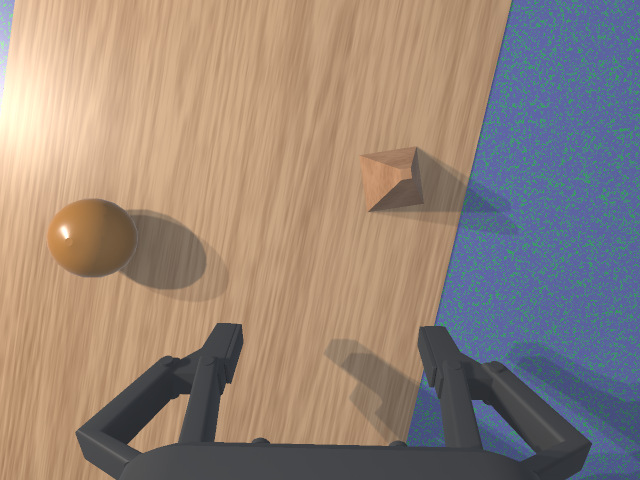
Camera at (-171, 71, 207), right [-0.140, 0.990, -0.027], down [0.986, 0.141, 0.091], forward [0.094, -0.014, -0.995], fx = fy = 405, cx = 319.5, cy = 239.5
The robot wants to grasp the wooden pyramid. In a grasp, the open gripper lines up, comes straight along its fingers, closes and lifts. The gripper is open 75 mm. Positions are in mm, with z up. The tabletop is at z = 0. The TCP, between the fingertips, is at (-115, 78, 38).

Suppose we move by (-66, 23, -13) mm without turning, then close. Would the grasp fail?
No.

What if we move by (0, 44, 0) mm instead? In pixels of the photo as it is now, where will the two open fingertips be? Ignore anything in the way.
(345, 348) and (522, 350)

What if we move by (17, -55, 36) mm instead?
(58, 389) and (273, 393)
